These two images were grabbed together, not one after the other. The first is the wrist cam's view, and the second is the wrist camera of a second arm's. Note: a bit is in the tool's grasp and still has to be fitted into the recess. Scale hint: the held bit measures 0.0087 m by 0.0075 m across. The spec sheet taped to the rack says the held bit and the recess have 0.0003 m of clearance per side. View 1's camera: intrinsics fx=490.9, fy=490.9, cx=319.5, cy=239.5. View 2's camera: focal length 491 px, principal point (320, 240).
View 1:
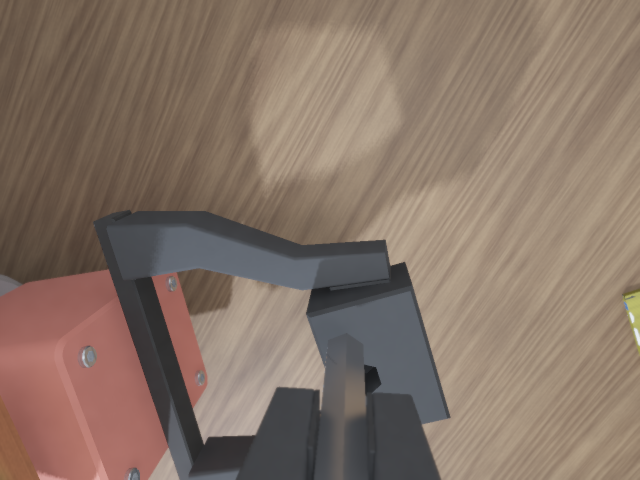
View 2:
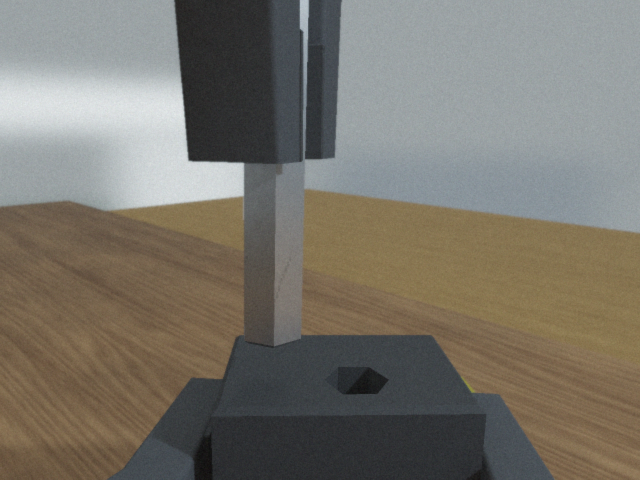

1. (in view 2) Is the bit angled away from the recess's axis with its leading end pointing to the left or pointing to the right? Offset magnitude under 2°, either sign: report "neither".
neither
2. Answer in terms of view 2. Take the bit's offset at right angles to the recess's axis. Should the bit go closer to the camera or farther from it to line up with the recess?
Farther
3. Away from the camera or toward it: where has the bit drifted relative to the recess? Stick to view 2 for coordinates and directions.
Toward it
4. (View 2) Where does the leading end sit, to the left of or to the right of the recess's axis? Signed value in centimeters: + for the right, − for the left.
-1.2
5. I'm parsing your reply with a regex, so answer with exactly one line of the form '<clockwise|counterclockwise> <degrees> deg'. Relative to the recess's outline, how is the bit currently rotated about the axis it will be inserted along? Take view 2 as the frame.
clockwise 23 deg
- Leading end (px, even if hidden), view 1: (344, 349)
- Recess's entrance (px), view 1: (362, 379)
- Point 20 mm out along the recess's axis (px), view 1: (363, 435)
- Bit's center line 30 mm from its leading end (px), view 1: (341, 444)
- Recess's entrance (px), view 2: (356, 379)
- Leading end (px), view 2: (271, 336)
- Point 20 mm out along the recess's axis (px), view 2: (361, 241)
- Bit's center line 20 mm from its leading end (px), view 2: (273, 190)
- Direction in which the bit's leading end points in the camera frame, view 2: [-0.03, 0.98, 0.20]
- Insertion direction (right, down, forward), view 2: [-0.02, 0.98, 0.20]
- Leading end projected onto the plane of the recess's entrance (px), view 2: (272, 382)
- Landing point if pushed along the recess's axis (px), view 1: (345, 335)
